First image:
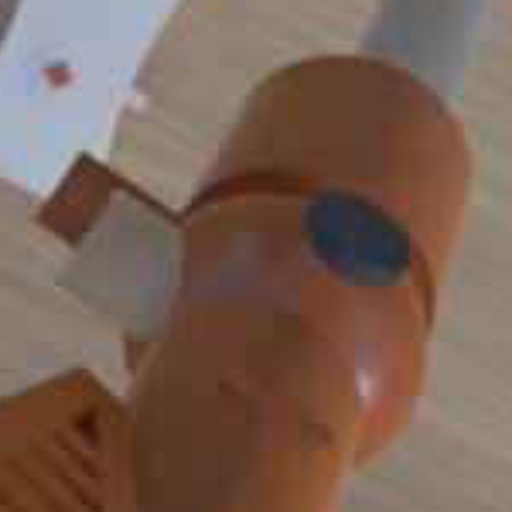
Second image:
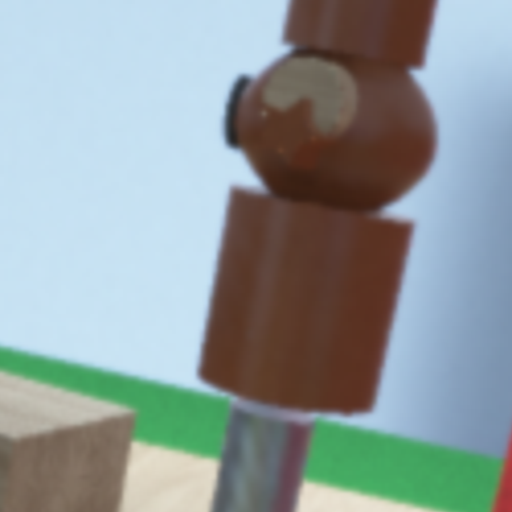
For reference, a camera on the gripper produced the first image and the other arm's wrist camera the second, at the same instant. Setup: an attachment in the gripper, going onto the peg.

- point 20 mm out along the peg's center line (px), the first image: [334, 253]
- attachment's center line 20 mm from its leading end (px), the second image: [316, 233]
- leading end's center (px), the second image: [285, 392]
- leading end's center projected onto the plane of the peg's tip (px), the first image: [353, 155]
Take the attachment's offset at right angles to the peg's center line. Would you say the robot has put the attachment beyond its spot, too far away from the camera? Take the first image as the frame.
Yes
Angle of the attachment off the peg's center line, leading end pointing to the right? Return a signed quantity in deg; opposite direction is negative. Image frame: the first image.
0
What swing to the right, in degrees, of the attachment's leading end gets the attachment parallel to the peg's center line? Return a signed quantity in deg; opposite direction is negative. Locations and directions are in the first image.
0
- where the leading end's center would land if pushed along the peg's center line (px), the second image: [280, 414]
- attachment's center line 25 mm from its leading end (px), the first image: [292, 299]
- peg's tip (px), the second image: [273, 410]
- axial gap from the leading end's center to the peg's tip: 3 mm
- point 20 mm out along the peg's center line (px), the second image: [304, 254]
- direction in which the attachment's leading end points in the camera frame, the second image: [-0.18, 0.93, 0.33]
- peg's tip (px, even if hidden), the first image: [374, 153]
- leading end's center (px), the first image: [347, 168]
